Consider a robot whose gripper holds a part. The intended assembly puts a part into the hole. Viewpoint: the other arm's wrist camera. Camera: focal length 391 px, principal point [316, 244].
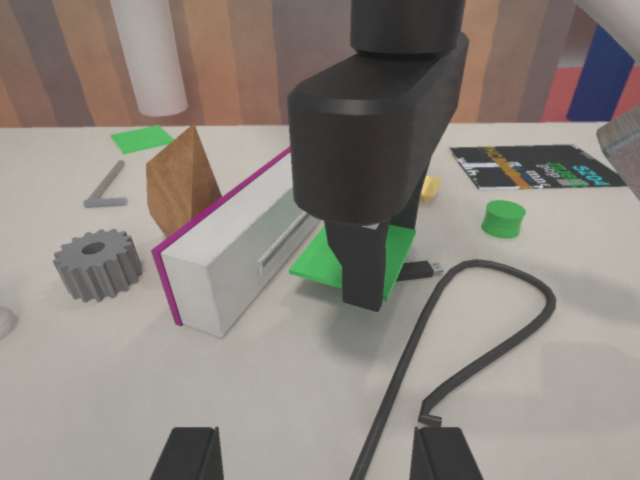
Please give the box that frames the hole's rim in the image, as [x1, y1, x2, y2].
[262, 207, 312, 269]

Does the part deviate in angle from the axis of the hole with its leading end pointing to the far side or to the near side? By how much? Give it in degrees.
0°

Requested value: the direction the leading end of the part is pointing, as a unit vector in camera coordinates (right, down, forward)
[-0.91, -0.22, 0.35]

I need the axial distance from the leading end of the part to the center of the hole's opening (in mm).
16

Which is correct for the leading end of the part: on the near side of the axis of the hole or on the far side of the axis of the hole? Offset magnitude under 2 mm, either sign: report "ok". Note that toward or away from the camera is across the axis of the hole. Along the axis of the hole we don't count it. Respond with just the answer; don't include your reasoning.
ok

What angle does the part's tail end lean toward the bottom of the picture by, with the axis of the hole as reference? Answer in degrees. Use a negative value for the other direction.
0

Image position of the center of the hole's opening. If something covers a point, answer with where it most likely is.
[290, 235]

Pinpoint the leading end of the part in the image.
[313, 240]

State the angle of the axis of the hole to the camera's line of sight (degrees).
66

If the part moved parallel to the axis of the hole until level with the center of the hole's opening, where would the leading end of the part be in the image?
[290, 235]
